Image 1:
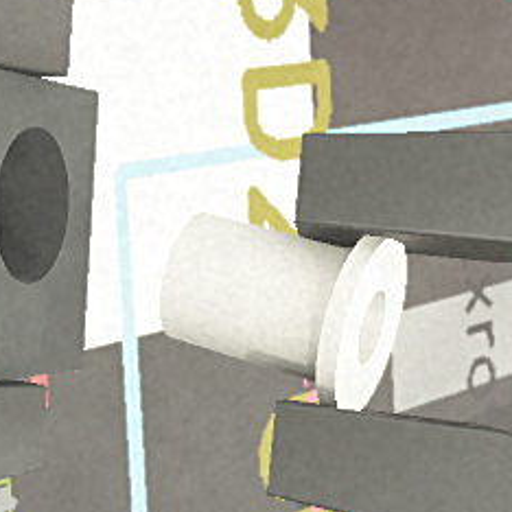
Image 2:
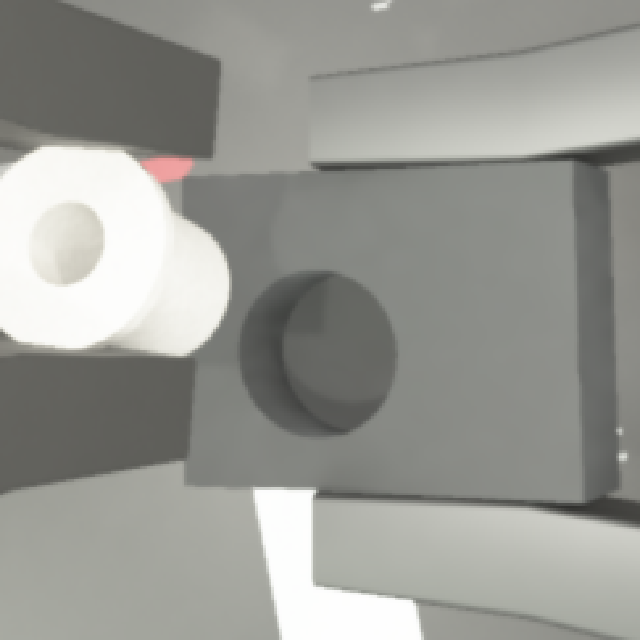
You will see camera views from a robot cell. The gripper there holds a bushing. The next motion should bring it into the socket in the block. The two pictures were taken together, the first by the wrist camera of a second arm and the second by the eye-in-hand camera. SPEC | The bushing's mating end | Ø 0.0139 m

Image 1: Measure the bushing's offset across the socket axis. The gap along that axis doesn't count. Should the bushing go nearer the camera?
Yes
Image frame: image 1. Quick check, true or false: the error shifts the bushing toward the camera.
False
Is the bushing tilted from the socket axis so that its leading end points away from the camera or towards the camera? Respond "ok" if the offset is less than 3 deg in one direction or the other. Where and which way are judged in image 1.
ok
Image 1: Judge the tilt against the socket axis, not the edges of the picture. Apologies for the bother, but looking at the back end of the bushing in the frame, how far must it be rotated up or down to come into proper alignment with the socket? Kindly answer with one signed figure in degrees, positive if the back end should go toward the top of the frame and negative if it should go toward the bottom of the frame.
+11°
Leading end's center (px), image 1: (189, 274)
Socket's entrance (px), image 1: (33, 205)
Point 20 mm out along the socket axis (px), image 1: (210, 215)
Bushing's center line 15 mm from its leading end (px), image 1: (322, 313)
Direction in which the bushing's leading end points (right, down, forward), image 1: [-0.82, -0.22, 0.54]
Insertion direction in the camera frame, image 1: [-0.85, -0.04, 0.53]
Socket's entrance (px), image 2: (316, 353)
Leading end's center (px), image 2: (161, 289)
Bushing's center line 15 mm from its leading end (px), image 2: (92, 256)
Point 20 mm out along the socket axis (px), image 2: (237, 357)
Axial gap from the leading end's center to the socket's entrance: 13.9 mm
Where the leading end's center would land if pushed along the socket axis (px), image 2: (219, 290)
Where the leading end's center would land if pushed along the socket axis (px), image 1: (73, 265)
